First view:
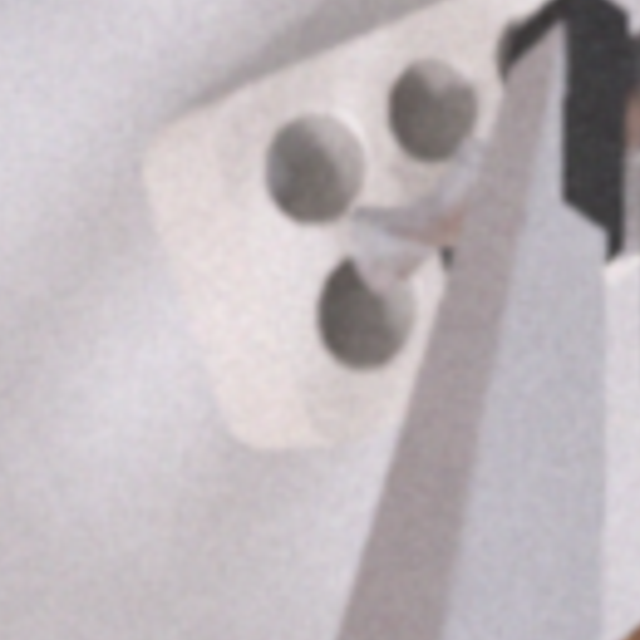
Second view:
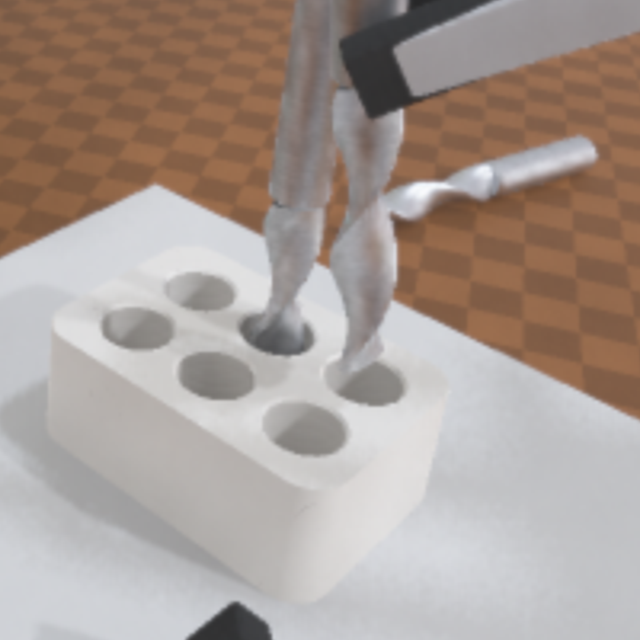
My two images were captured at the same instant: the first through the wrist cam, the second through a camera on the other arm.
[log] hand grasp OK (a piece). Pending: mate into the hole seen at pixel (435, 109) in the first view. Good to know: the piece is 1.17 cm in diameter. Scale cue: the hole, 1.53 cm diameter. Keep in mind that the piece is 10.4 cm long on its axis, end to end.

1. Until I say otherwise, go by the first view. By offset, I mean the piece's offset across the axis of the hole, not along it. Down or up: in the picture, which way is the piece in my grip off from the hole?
down

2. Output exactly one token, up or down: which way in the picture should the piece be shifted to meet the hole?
up

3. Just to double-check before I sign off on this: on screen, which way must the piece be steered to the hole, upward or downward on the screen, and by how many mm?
Upward, 16 mm

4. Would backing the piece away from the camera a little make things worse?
No

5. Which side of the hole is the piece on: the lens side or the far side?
the lens side

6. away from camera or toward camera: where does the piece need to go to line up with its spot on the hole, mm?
away from camera, 21 mm

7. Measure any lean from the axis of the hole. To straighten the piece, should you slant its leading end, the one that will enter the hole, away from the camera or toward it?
away

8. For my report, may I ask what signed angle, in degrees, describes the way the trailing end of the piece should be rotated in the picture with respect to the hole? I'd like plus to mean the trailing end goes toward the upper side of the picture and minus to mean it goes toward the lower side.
-8°
